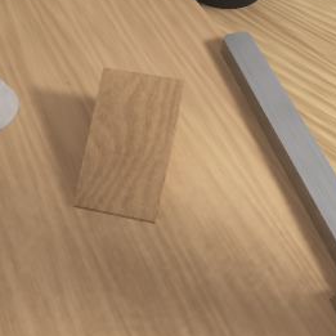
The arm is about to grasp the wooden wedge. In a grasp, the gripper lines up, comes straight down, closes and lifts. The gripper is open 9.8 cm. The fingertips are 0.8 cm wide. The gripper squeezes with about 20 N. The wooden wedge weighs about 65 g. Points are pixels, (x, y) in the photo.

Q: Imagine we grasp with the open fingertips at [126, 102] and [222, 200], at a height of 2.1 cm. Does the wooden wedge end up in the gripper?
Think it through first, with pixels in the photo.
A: Way in: a finger hits the wooden wedge at [117, 70].
Answer: No.
